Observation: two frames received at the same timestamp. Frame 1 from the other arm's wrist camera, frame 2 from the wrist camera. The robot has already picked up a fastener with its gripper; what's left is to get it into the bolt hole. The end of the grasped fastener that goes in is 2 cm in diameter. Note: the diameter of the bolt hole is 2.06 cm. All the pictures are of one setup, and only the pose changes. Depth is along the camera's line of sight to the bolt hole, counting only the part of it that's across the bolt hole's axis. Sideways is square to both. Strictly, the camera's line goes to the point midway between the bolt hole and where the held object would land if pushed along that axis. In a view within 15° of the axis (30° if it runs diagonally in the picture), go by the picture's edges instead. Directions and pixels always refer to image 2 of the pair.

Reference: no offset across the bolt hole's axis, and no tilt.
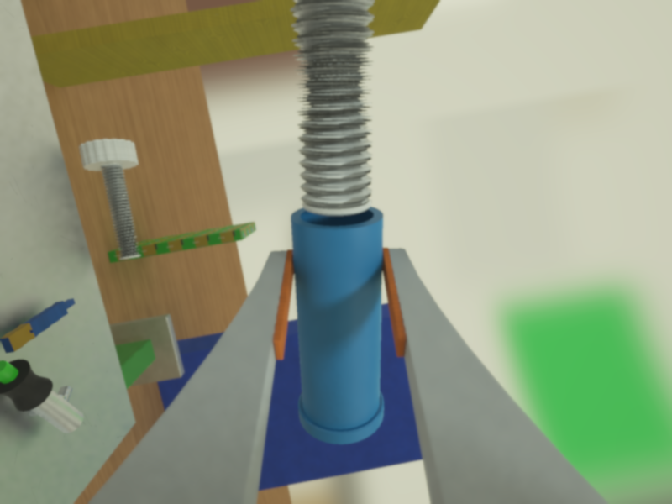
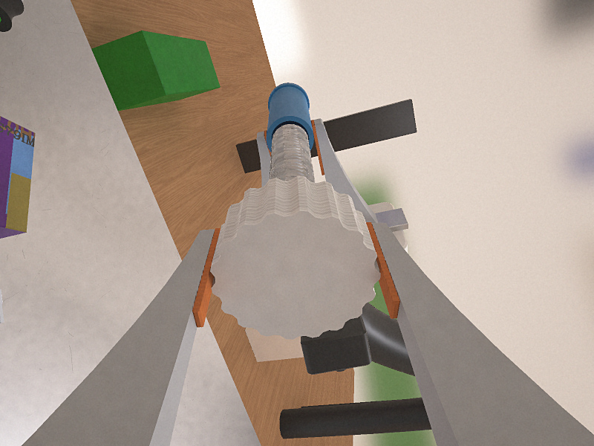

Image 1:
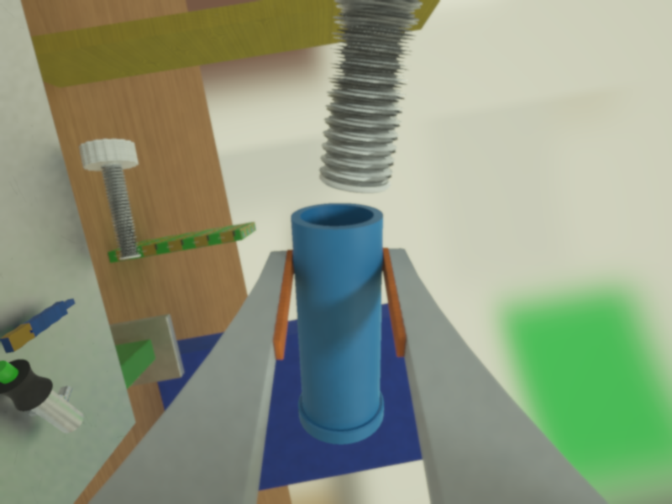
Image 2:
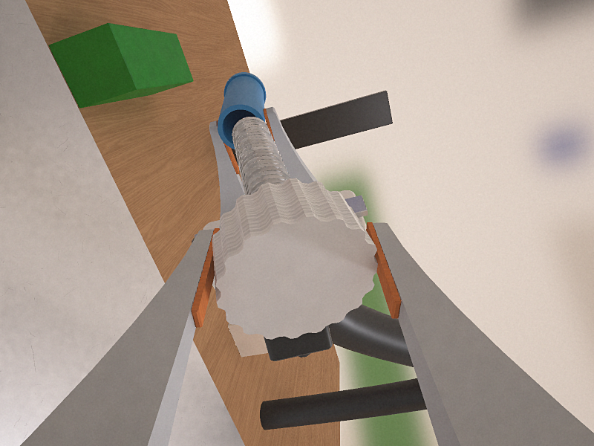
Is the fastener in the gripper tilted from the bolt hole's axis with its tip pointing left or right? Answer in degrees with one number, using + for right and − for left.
-8
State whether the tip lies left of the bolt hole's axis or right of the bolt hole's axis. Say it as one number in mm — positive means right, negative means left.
4.9
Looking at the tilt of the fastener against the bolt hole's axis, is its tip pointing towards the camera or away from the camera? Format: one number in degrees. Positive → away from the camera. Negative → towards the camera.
-1
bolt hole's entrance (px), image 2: (241, 128)
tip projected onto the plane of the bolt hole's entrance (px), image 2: (250, 128)
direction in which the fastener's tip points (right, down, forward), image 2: [-0.24, -0.58, 0.78]

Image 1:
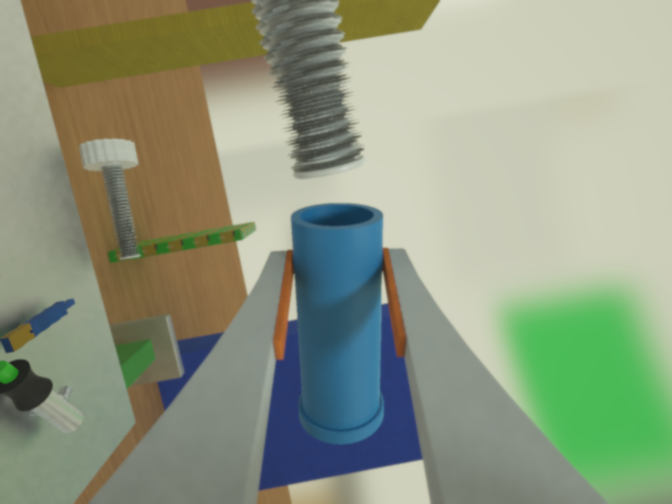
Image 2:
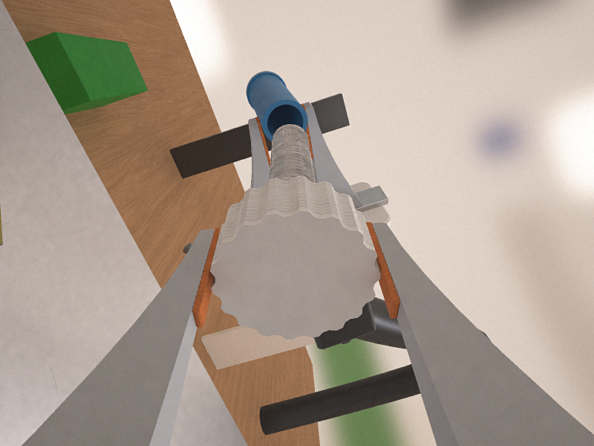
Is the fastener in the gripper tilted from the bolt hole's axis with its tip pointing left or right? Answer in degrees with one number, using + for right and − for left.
10
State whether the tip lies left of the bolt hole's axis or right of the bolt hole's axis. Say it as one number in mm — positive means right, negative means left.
-2.9
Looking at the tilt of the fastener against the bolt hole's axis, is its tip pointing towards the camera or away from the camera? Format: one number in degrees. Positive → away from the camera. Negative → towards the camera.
5
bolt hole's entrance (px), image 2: (285, 123)
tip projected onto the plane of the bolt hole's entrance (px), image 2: (285, 132)
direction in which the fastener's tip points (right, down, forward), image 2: [-0.04, -0.55, 0.83]

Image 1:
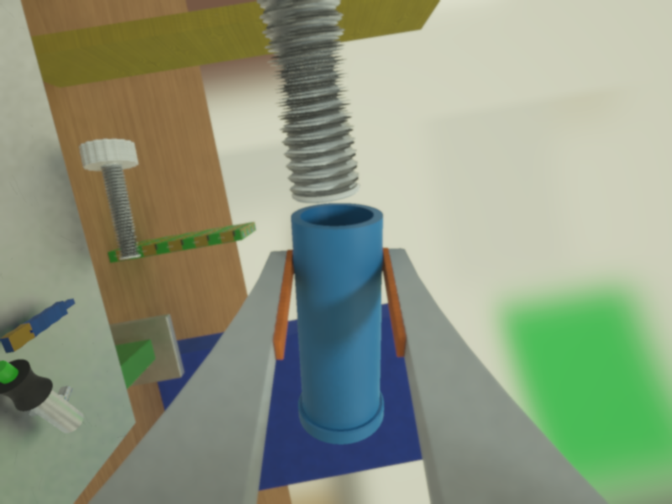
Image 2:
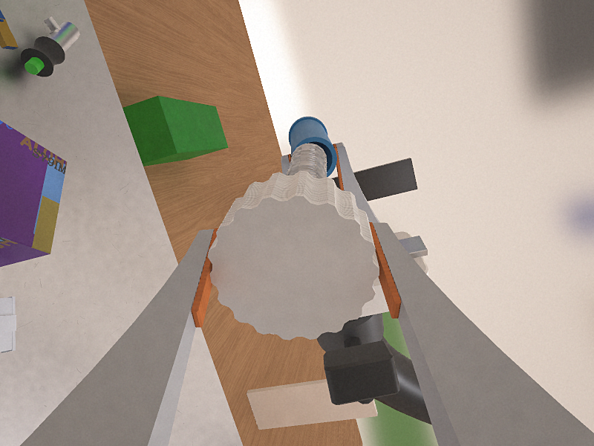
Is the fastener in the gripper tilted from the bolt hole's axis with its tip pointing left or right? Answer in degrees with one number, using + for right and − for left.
6
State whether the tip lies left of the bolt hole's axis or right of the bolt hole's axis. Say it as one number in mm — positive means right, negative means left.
-3.3
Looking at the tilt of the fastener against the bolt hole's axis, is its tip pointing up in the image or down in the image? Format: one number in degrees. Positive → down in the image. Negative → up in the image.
-2
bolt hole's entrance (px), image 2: (314, 159)
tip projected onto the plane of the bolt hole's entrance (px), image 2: (308, 157)
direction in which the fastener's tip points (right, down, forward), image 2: [0.06, -0.44, 0.89]

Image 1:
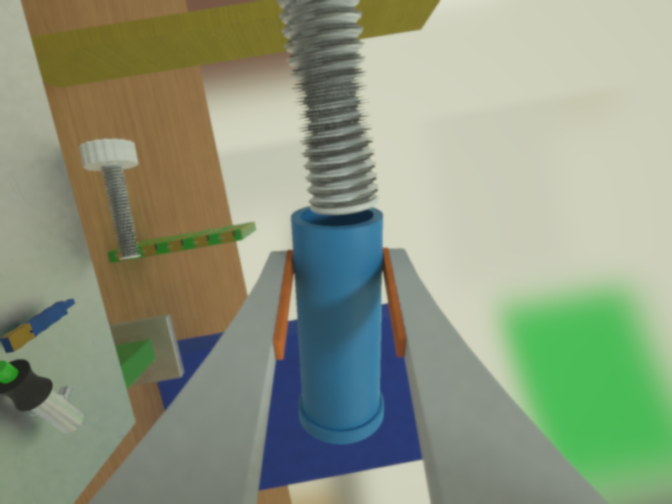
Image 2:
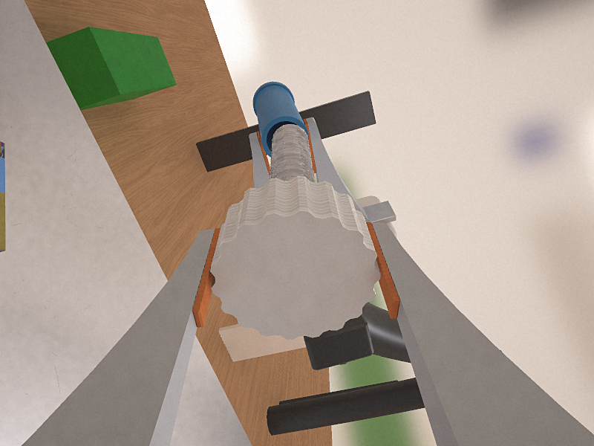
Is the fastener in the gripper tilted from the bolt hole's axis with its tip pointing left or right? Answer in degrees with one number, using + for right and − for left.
6
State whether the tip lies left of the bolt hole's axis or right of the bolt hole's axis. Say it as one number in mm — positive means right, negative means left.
2.2
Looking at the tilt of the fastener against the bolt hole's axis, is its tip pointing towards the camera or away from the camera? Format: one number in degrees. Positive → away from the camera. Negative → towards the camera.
3
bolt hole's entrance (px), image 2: (285, 139)
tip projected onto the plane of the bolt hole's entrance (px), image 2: (289, 139)
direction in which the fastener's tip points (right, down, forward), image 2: [-0.04, -0.55, 0.83]

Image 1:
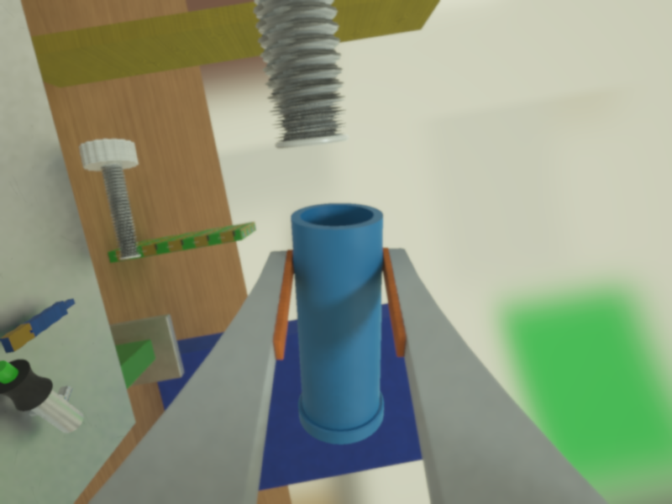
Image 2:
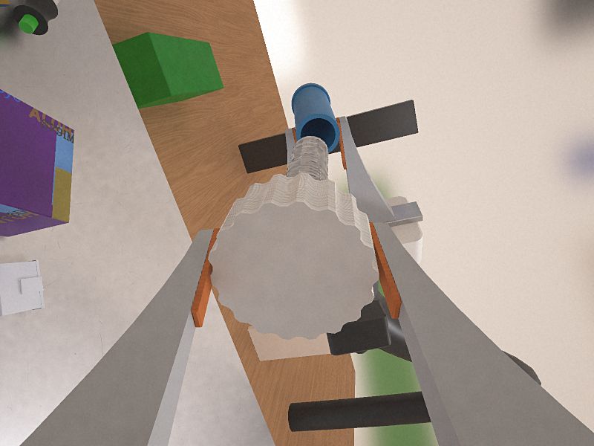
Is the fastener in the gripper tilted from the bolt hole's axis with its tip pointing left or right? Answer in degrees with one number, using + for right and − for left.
5
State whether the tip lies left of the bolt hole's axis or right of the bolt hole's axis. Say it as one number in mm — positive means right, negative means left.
-5.9
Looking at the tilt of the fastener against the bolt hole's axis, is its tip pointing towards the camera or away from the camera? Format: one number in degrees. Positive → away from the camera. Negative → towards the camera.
5
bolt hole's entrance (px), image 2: (318, 135)
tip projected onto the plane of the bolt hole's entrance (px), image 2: (308, 140)
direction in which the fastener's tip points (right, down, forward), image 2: [0.07, -0.49, 0.87]
